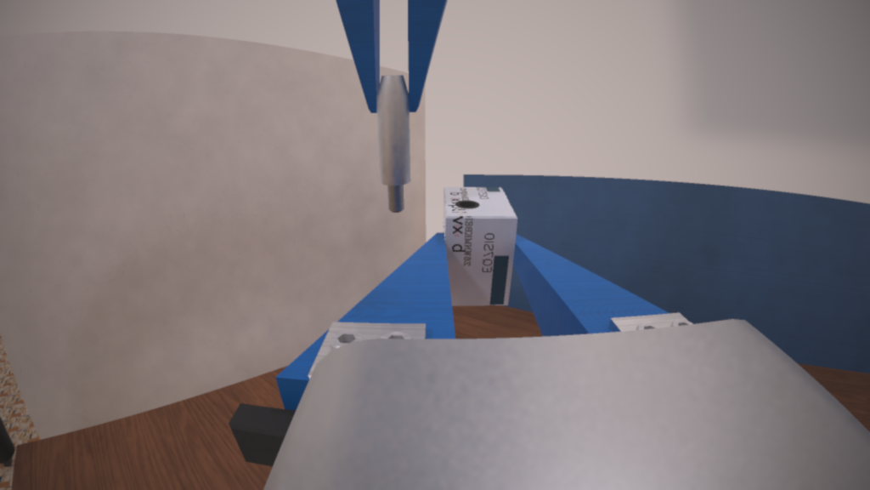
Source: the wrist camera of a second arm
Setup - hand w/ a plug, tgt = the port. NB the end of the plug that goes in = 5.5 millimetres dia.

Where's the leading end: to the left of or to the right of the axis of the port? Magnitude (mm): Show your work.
Leading end at (396, 210), port at (467, 204)
Gap along the axis ≈ 0.2 mm
Pushed straight in, it lands at (396, 211)
Its miss has a component of 71.4 px left
Scale that way ≈ 2.79 px/mm
Offset = 71.4 / 2.79 = 25.6 mm
Answer: 25.6 mm left
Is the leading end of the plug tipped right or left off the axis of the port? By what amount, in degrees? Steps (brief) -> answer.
Leading end at (396, 210)
30 mm back along its center line: (393, 125)
If it were straight, that would be at (393, 125)
The difference has a component of 0.4 px right
At about 3.05 px/mm, that's 0.4 / 3.05 = 0.1 mm
Its tail end leans asin(0.1 / 30) = 0° that way
Answer: 0°
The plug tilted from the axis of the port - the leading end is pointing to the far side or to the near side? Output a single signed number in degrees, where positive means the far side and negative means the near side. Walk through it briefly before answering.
If it were straight, the plug would be seen about 68° from end-on
It's seen about 68° from end-on
Its tail end leans 68 - 68 = 0°
Answer: 0
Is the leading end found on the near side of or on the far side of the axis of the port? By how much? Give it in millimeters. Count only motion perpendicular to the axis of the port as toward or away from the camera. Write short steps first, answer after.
Leading end at (396, 210), port at (467, 204)
Gap along the axis ≈ 0.2 mm
Pushed straight in, it lands at (396, 211)
Its miss has a component of 6.5 px to the near side
Scale that way ≈ 1.01 px/mm
Offset = 6.5 / 1.01 = 6.4 mm
Answer: 6.4 mm to the near side
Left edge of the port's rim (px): (459, 204)
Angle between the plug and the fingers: 0°
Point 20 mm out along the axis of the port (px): (469, 151)
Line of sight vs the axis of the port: 69°
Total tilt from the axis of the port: 1°
